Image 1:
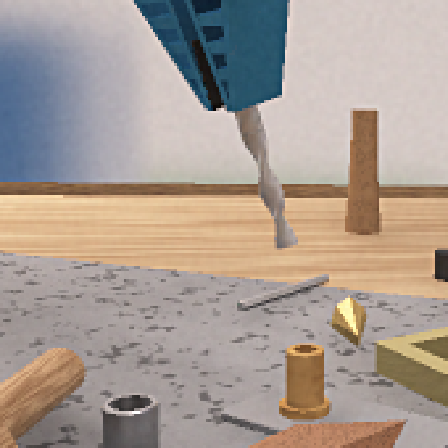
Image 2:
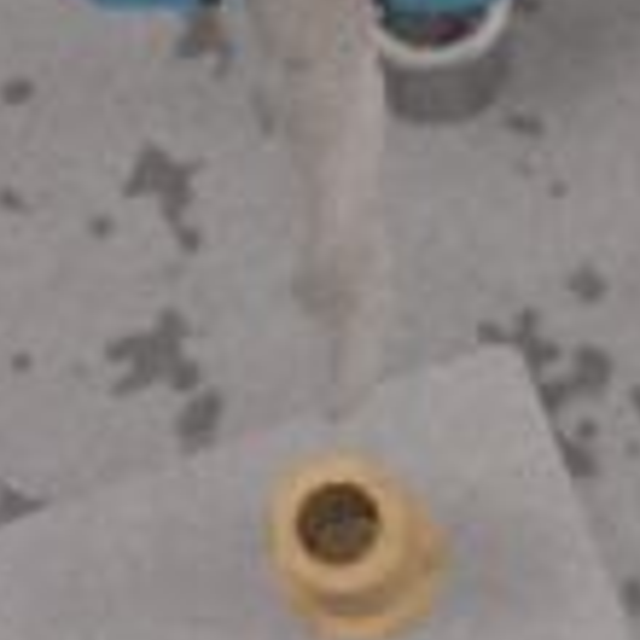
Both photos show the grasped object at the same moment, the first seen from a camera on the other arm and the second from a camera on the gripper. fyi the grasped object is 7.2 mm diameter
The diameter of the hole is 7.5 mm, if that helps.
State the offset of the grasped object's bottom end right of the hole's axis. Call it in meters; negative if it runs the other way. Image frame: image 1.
-0.0057
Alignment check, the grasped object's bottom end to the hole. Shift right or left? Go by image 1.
right
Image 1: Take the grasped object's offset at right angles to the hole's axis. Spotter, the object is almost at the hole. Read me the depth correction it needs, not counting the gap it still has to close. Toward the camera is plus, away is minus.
+1.9 mm
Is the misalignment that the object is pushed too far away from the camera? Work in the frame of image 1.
Yes
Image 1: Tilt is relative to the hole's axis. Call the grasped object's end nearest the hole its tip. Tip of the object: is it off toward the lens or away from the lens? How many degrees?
Away from the lens, 7°
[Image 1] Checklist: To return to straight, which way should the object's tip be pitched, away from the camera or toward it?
The tip should be pitched 7° toward the camera.
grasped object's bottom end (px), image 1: [287, 245]
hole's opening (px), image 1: [305, 349]
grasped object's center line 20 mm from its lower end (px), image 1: [269, 186]
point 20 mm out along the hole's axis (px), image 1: [305, 288]
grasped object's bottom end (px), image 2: [353, 384]
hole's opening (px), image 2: [337, 523]
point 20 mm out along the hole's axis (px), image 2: [310, 477]
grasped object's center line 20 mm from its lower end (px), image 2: [335, 213]
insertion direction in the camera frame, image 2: [0.00, 0.17, 0.99]
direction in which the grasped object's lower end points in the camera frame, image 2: [-0.03, 0.46, 0.89]
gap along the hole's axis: 0.0332 m
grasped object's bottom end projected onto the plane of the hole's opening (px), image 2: [389, 478]
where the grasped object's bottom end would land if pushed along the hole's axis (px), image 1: [286, 347]
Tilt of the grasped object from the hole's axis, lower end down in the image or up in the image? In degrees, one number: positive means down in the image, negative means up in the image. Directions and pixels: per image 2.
17
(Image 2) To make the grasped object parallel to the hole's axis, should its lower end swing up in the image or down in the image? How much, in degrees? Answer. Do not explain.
17° up
